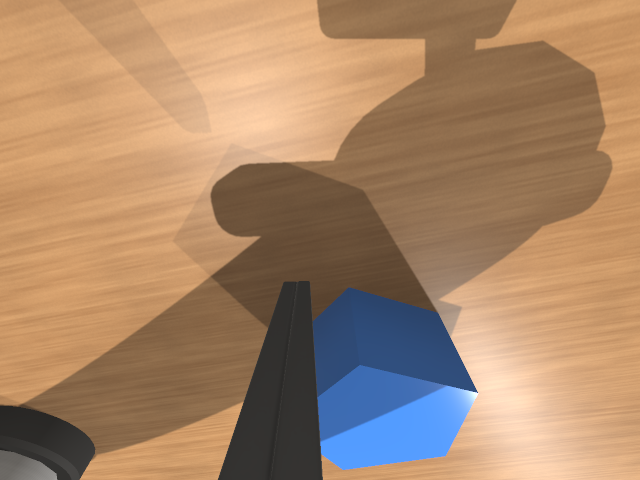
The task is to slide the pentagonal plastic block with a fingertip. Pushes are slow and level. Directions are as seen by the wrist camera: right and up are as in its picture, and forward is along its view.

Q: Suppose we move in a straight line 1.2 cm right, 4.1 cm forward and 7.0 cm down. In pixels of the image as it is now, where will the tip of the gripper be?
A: (327, 417)

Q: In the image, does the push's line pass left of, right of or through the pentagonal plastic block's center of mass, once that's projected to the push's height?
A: Left of it

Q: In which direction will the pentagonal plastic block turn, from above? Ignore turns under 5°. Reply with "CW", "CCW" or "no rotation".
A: CCW

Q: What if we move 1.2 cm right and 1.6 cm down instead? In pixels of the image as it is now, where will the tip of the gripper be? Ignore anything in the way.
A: (332, 336)
